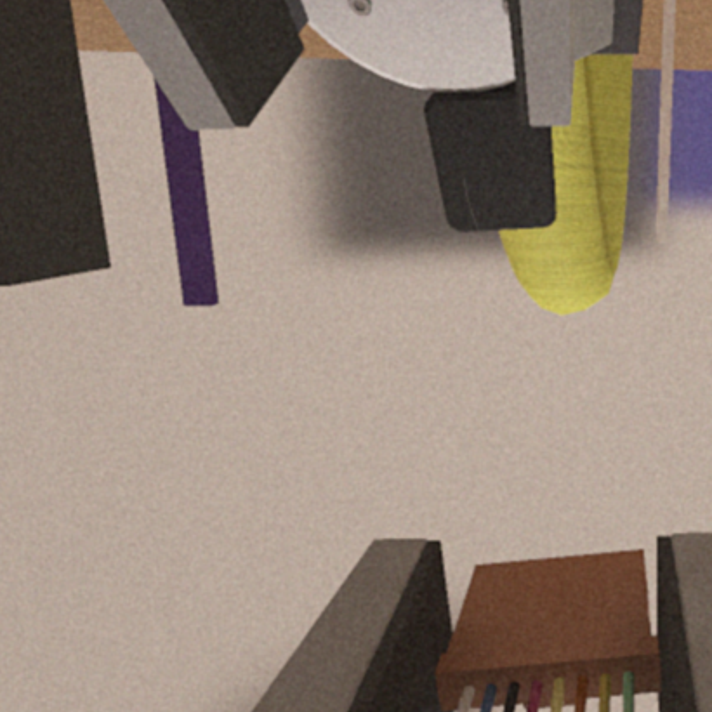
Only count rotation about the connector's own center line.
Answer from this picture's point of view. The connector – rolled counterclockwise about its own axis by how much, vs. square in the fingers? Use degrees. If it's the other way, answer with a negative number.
+5.1
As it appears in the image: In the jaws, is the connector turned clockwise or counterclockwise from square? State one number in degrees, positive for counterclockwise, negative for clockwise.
+5.1
